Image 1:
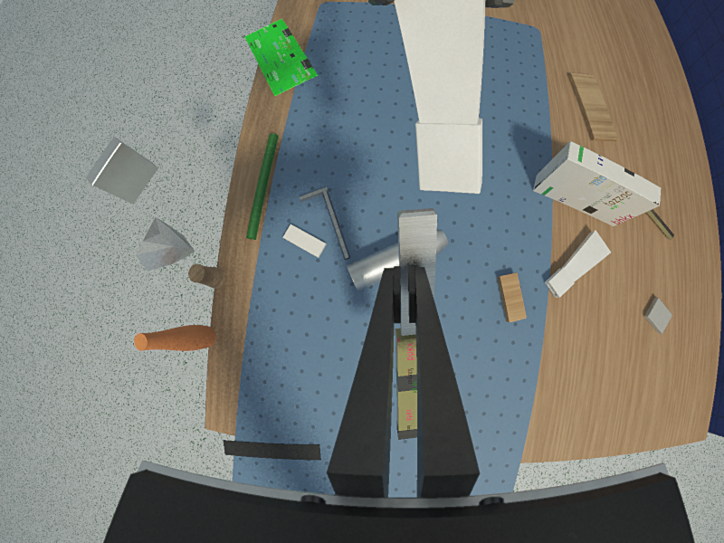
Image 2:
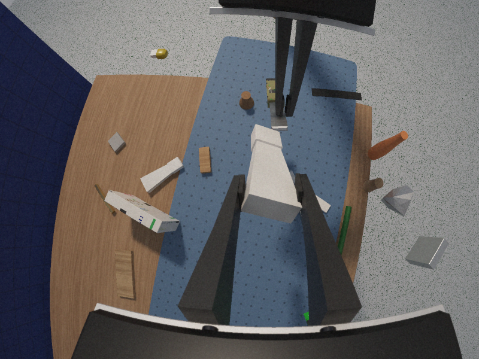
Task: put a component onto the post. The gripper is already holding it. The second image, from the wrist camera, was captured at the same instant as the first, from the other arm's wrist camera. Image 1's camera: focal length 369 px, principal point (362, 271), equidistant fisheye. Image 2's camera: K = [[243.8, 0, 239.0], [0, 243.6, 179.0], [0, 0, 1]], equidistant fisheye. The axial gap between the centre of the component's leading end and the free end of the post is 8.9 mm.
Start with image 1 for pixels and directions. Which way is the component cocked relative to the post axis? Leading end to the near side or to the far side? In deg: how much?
1 deg to the near side
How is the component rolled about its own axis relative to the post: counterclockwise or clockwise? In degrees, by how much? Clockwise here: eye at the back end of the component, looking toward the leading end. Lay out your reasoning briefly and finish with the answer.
Across its leading end, its midline runs from (422, 184) to (481, 187)
Matched to the post, that would run from (422, 188) to (479, 183)
So it's rolled about 23° clockwise
Answer: 23 deg clockwise
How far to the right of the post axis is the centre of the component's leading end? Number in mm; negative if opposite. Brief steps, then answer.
Leading end at (451, 185), post at (417, 210)
Gap along the axis ≈ 8.9 mm
Pushed straight on, it lands at (450, 209)
Its miss has a component of 33.5 px right
Scale that way ≈ 2.87 px/mm
Offset = 33.5 / 2.87 = 11.7 mm
Answer: 11.7
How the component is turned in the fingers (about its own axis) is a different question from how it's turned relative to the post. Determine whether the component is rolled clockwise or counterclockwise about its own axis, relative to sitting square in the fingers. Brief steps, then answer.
Across its leading end, its midline runs from (422, 184) to (481, 187)
Square in the fingers, that would run from (422, 188) to (479, 183)
So it's rolled about 23° clockwise
Answer: Clockwise
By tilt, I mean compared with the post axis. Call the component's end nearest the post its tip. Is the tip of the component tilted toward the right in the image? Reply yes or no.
yes
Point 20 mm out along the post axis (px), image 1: (416, 155)
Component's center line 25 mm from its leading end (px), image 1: (449, 112)
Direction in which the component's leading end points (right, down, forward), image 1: [0.12, 0.82, 0.56]
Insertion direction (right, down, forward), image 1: [0.08, 0.81, 0.58]
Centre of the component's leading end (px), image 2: (265, 133)
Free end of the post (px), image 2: (279, 129)
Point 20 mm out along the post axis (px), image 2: (281, 141)
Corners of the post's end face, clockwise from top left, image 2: (272, 128), (286, 128), (286, 130), (272, 130)
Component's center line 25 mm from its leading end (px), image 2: (266, 151)
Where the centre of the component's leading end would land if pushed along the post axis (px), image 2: (265, 128)
